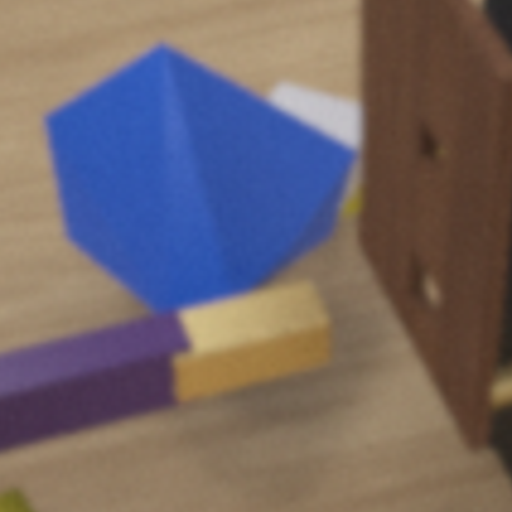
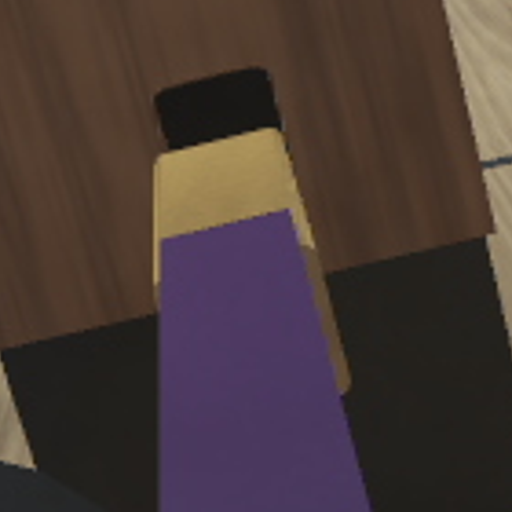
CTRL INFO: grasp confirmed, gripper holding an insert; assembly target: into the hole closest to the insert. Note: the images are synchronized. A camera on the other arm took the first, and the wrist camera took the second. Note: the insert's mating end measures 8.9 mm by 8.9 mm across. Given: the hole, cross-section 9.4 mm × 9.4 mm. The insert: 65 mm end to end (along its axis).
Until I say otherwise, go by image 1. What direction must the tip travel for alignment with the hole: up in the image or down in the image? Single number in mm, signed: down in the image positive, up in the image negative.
0.1

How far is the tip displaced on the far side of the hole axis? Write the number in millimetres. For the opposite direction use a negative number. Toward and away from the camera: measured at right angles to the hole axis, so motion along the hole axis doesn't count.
0.0

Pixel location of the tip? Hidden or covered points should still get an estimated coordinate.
(320, 321)

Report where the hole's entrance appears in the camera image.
(423, 294)

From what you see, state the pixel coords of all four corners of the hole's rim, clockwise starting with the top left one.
(412, 248), (437, 292), (434, 340), (410, 296)

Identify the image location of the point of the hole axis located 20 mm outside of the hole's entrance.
(289, 329)

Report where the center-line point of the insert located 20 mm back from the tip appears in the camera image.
(182, 356)

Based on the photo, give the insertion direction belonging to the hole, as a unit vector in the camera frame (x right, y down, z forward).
[0.94, -0.27, 0.22]

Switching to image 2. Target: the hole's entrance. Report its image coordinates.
(222, 134)

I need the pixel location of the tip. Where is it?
(231, 199)

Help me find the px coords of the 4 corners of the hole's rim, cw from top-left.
(150, 94), (265, 64), (294, 174), (180, 202)

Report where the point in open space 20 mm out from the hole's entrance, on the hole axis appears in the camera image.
(236, 223)

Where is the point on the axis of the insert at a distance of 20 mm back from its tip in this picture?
(249, 320)

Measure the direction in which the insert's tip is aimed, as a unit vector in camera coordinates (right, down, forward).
[0.09, -0.25, 0.97]

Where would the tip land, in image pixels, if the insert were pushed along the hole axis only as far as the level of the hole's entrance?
(221, 133)

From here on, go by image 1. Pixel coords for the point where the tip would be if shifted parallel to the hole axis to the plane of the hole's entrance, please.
(423, 293)
